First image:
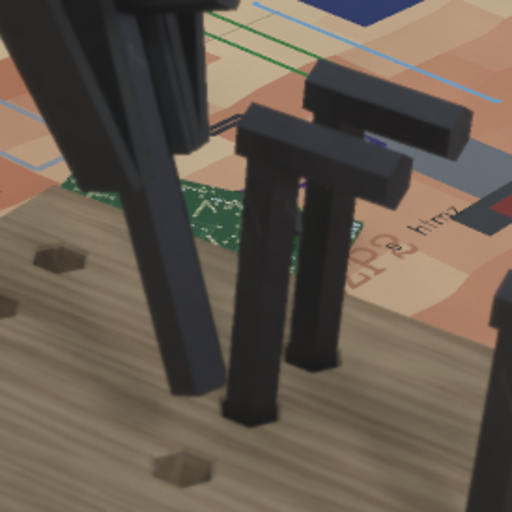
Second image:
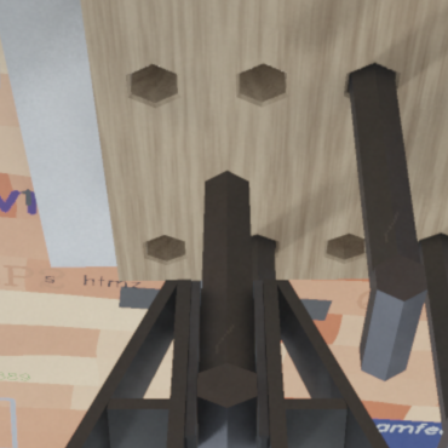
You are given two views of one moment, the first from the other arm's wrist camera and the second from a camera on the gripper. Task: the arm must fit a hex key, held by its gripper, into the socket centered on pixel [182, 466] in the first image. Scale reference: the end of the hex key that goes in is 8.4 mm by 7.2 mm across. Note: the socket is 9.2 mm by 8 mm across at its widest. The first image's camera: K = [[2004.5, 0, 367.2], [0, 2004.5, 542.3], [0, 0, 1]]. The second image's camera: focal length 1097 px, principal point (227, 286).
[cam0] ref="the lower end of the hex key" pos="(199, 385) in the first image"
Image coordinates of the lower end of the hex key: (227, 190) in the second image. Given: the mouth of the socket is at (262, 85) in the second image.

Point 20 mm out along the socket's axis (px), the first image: (192, 344)
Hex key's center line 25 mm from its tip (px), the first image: (154, 205)
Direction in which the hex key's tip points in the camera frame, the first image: [0.19, 0.86, 0.47]
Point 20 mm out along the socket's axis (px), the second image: (266, 175)
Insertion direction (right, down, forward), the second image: [-0.01, -0.82, 0.57]
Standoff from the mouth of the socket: 18.7 mm
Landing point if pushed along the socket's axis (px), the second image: (225, 107)
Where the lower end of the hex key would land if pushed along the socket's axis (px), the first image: (190, 501)

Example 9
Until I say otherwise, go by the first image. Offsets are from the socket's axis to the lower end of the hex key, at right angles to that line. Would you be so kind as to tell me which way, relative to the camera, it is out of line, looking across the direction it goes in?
Toward the camera

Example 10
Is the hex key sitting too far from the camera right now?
No

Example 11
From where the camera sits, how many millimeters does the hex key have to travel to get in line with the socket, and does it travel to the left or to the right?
1.4 mm, to the left

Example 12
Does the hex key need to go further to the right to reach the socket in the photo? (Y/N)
N

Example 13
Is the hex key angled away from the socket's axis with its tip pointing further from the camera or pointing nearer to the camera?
Nearer

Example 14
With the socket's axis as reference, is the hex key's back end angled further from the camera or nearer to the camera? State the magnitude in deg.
Further, 9°

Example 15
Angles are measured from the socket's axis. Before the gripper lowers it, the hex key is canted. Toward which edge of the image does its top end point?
Left

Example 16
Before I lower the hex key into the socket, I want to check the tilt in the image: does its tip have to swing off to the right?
No
